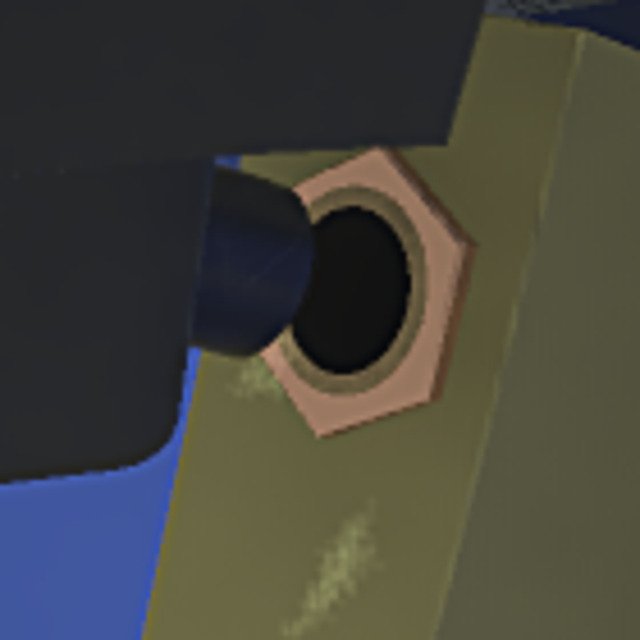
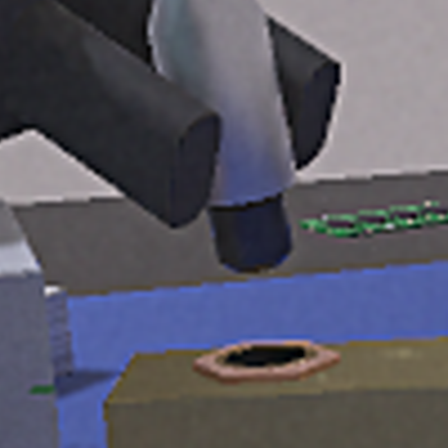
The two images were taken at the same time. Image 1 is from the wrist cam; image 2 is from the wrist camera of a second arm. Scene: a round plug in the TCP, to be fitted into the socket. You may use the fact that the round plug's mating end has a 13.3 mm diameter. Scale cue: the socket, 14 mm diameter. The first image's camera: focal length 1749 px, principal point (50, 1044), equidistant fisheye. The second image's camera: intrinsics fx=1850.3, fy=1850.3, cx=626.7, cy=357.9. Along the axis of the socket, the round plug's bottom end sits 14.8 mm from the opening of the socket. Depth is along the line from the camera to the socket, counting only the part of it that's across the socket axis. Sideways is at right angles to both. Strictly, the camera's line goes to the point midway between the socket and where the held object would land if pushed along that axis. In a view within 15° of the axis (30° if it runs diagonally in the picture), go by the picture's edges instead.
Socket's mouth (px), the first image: (346, 290)
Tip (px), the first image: (276, 277)
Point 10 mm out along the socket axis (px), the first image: (255, 276)
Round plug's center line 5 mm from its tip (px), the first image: (219, 260)
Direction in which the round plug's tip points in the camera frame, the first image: [0.86, 0.00, 0.52]
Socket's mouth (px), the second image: (266, 356)
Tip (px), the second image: (258, 263)
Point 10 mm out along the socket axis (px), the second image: (262, 299)
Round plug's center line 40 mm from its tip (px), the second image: (209, 36)
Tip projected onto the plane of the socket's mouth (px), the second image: (264, 346)
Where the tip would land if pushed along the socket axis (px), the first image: (413, 300)
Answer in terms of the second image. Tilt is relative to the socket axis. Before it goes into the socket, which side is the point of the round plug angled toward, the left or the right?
It's angled toward the right.
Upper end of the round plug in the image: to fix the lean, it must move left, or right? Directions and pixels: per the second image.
right
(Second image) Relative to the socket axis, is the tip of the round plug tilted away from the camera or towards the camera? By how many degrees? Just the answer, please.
Away, 8 deg
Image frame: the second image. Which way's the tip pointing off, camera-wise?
Away from the camera.
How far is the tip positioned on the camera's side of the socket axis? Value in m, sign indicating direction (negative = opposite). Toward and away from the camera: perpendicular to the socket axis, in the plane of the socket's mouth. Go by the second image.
-0.0074
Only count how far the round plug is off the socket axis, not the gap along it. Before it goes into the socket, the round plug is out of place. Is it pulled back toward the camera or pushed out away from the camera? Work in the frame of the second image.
Pushed out
